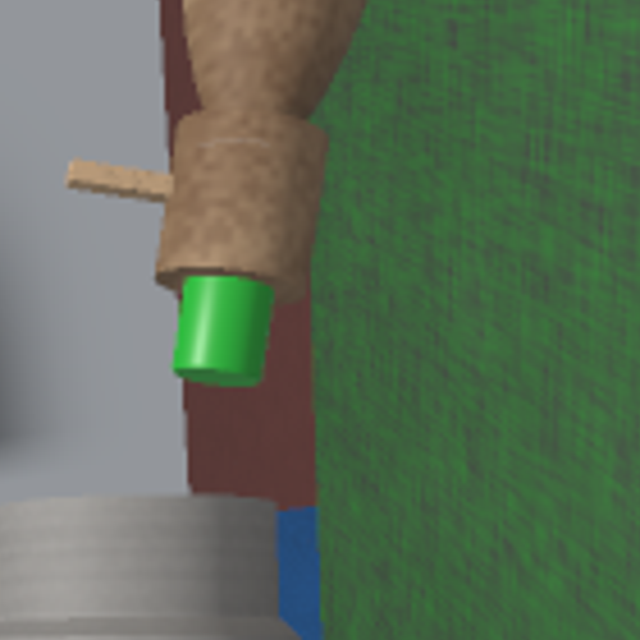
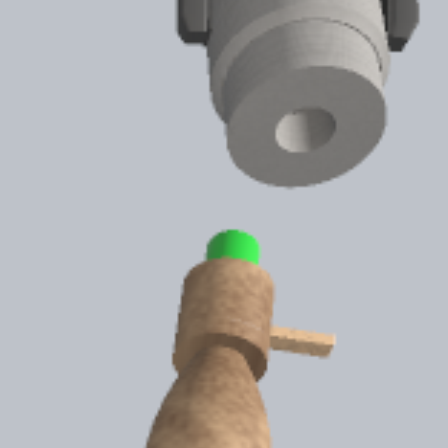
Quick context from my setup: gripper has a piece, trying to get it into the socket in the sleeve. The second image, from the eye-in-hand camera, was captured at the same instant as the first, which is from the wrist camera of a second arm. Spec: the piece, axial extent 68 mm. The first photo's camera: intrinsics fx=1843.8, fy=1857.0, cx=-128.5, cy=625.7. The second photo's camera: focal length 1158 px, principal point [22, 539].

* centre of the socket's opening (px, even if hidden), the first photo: [133, 507]
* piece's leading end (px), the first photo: [216, 377]
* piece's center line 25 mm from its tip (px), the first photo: [265, 49]
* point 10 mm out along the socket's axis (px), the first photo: [132, 363]
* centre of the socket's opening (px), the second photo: [305, 130]
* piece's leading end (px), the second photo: [233, 247]
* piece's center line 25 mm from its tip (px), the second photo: [214, 407]
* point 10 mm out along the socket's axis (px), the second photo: [313, 190]
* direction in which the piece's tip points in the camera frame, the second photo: [0.18, -0.87, 0.46]
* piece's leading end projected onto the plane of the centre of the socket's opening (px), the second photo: [228, 186]
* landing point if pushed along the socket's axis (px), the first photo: [217, 518]
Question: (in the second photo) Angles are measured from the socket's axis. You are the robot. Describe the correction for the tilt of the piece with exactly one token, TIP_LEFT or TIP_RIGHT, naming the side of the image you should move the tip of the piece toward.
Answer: TIP_LEFT
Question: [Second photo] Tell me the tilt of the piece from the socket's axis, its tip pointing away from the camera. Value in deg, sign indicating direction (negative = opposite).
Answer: 3
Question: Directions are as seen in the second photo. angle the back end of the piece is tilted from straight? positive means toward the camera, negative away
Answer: +3°
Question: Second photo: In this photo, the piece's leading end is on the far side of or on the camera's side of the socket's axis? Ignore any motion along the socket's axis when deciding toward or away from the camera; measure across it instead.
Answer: far side
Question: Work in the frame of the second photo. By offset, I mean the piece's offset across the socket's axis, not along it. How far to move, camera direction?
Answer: 7.3 mm toward the camera.
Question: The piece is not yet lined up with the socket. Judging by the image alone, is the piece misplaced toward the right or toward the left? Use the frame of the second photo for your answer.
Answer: Toward the left
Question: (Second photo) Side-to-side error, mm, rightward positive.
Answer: -10.4 mm
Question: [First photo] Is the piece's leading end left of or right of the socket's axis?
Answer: right
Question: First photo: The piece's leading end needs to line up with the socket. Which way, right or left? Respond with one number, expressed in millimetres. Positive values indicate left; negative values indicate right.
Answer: 6.0
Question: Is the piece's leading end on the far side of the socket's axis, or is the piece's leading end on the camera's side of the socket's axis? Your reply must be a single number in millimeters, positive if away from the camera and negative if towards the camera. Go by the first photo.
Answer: 11.2
